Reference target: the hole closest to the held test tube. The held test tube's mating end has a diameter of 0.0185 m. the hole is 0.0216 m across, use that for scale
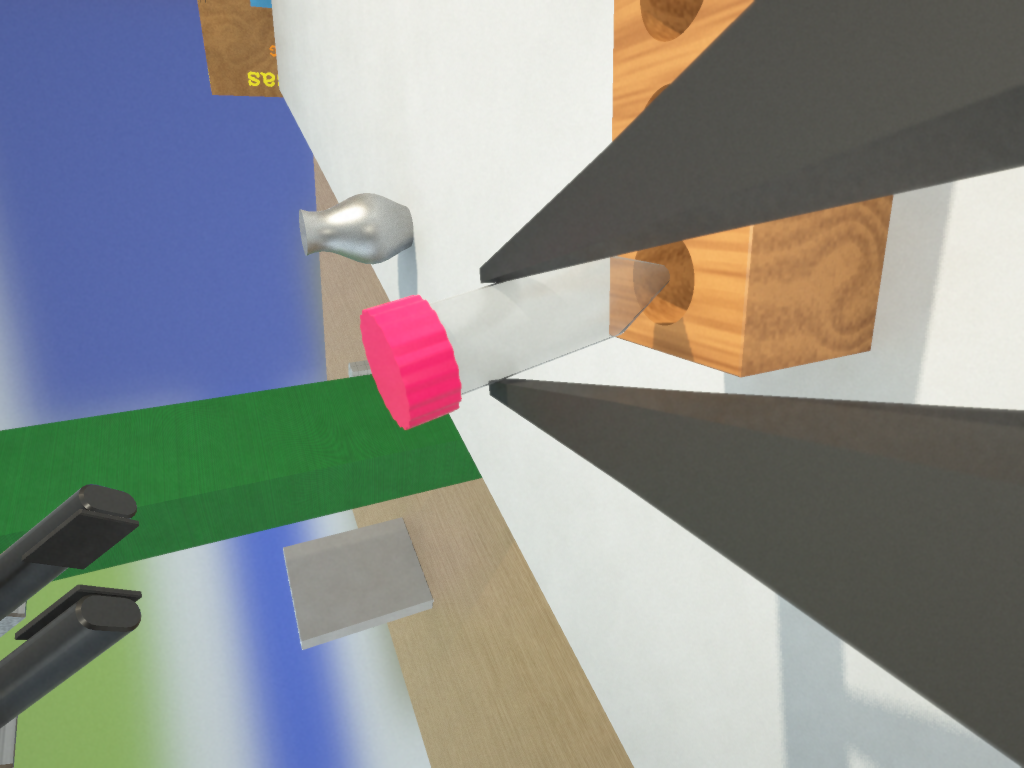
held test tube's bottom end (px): [662, 274]
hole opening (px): [661, 278]
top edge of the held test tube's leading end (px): [660, 264]
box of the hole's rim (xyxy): [633, 230, 694, 325]
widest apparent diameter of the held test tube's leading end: 21 px
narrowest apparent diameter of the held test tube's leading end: 13 px
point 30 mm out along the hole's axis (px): [546, 291]
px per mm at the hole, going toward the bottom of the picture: 4.4
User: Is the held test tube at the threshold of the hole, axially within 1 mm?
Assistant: yes
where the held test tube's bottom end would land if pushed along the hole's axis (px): [664, 274]
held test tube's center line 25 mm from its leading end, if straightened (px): [567, 285]
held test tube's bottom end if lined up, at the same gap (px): [659, 278]
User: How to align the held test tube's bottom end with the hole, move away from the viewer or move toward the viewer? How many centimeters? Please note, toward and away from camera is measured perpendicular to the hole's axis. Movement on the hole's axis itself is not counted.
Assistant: 0.1 cm away
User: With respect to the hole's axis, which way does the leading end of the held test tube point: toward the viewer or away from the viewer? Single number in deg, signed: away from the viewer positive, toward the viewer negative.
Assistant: 1.3
